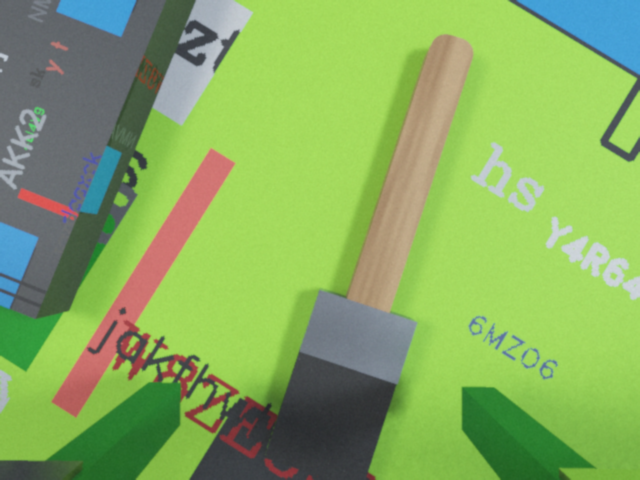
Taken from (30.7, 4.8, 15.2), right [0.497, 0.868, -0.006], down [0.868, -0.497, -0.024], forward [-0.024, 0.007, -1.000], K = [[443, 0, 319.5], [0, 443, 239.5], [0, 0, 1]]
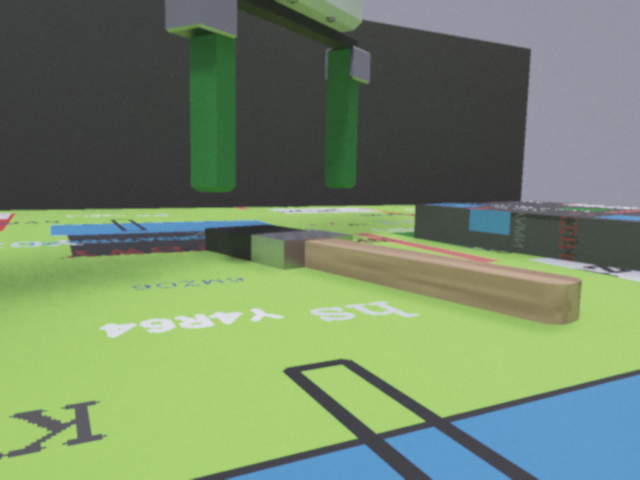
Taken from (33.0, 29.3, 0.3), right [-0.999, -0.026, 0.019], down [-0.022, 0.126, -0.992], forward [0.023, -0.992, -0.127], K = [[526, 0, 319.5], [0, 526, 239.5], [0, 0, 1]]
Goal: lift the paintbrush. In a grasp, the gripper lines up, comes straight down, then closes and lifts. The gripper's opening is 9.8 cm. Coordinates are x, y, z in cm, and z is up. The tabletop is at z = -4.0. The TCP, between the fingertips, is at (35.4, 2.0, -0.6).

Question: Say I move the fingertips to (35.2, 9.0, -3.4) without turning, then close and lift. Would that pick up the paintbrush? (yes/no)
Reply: no

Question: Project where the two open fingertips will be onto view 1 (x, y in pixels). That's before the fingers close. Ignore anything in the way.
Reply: (345, 292) and (580, 295)

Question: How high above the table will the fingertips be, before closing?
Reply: 0.6 cm
